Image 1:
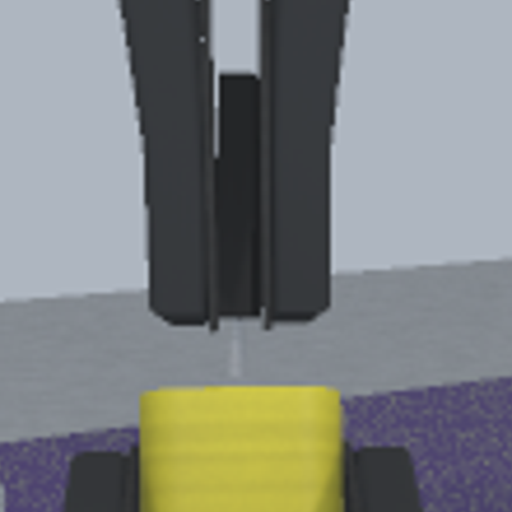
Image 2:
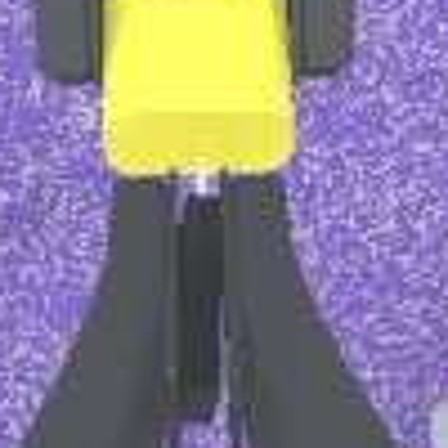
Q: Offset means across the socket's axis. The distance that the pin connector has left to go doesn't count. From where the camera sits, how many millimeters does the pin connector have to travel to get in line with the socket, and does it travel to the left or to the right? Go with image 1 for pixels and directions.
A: 0.7 mm, to the left
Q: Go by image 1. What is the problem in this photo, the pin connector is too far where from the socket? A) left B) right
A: B
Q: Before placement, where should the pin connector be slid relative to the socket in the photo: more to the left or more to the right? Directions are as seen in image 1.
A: It should be slid more to the left.
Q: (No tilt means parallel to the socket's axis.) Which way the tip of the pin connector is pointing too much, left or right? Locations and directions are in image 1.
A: It points too much to the left.
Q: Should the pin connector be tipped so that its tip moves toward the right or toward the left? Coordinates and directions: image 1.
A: Its tip should move toward the right.
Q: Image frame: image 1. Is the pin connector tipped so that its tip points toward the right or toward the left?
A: Its tip points toward the left.
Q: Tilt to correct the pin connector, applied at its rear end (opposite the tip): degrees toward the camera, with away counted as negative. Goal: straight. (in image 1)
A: -11°
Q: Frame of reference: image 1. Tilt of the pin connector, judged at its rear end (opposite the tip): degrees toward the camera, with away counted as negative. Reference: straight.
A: 11°
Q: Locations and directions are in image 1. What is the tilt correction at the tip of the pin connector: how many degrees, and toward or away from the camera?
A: 11° toward the camera
